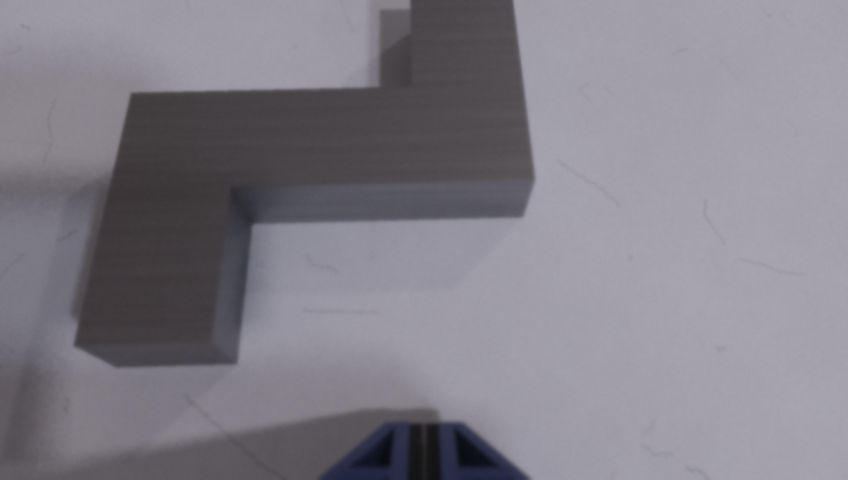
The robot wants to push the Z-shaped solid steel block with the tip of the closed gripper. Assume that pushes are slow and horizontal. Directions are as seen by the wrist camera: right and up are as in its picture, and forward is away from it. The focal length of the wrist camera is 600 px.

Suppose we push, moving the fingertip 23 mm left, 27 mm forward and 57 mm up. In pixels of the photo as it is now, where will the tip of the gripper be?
[315, 134]

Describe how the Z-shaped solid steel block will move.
It slides along with almost no turn.
